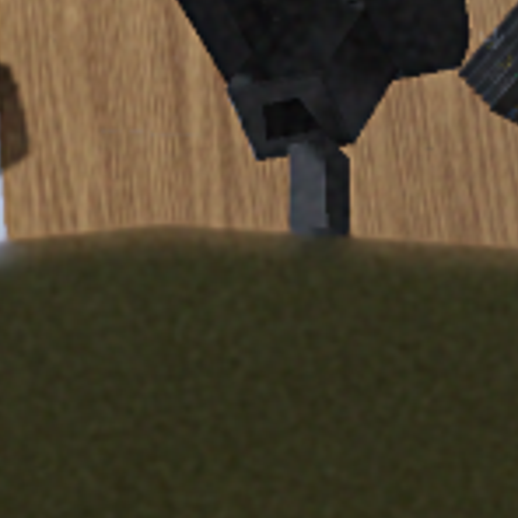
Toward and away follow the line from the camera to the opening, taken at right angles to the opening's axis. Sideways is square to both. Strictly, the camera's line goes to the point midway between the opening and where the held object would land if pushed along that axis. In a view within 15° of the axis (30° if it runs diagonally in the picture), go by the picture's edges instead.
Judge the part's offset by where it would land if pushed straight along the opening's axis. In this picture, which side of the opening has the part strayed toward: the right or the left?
It has strayed toward the right.
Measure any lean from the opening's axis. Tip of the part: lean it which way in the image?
Right
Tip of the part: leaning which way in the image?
Left
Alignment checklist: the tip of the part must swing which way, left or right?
right
